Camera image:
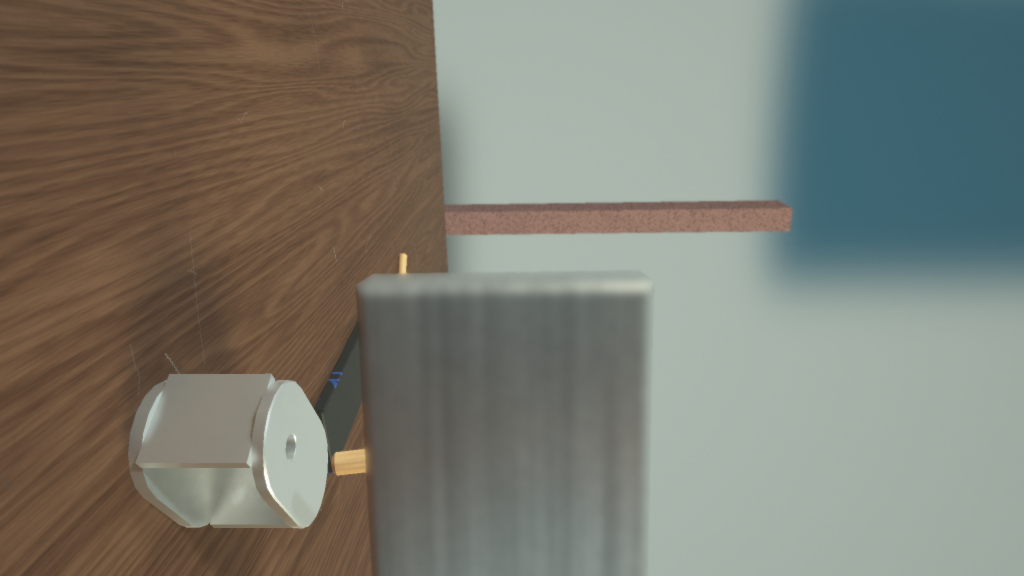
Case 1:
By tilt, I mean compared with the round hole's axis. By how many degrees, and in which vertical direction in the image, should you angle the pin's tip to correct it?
6.4° up

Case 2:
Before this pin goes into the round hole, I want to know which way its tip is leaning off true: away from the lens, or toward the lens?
Toward the lens

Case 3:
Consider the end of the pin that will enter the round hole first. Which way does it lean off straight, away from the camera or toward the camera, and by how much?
Toward the camera, 6.1°

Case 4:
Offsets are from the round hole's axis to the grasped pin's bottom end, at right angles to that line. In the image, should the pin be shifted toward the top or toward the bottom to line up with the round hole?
Toward the top

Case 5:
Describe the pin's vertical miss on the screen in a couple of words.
Too far down

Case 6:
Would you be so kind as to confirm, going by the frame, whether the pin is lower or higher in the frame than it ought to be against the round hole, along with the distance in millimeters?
Lower, 4.1 mm

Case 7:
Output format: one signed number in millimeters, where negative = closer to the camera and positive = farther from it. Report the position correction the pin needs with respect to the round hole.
12.3

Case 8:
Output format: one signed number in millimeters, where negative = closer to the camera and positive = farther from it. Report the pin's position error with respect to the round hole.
-12.3

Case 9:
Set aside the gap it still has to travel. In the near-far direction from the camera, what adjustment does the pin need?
Move it farther from the camera.
